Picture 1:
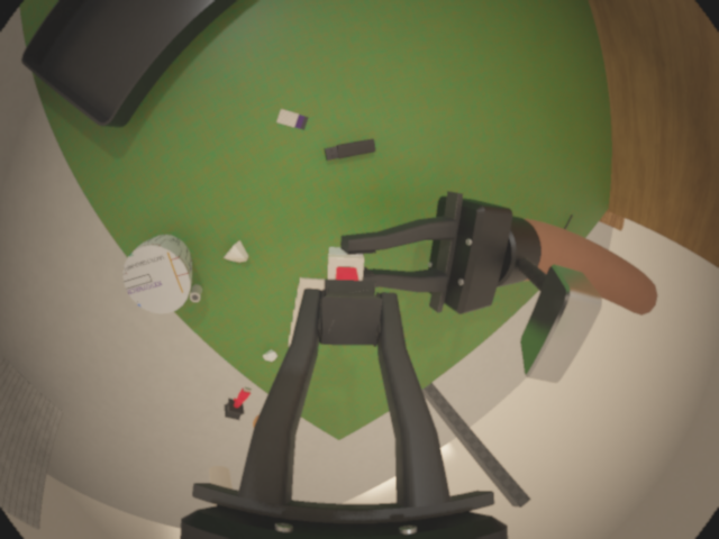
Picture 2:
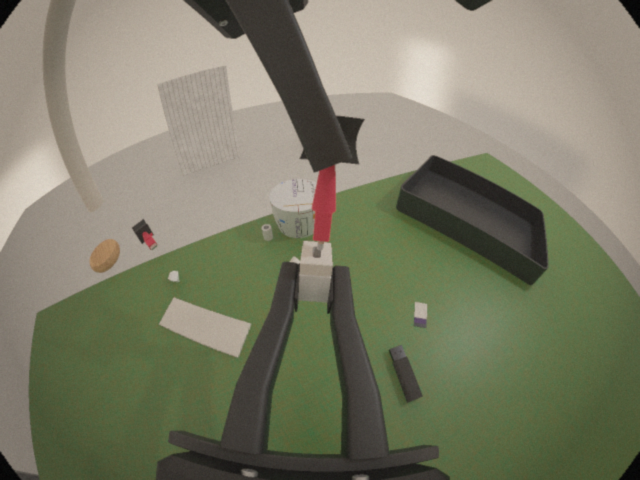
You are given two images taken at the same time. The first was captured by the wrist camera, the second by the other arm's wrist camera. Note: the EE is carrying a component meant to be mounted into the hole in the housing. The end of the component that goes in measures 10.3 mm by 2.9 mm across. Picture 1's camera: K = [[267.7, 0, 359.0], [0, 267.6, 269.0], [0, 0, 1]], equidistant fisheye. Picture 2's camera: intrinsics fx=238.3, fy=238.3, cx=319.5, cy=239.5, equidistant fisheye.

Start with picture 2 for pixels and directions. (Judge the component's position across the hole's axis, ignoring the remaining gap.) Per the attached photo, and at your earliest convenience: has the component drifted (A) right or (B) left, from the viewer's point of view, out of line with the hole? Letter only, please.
A

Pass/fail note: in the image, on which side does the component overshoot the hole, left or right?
Right

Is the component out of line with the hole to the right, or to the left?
right
